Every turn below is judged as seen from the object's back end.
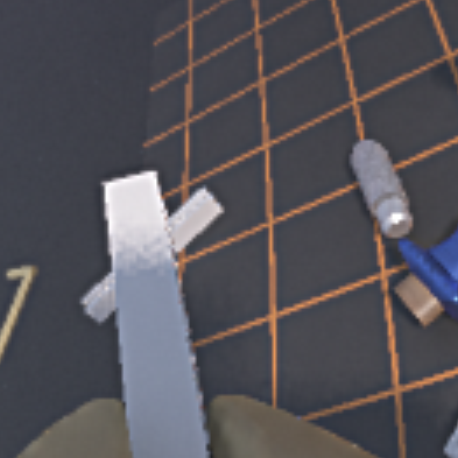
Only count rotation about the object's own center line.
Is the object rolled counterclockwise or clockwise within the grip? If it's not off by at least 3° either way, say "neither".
Counterclockwise
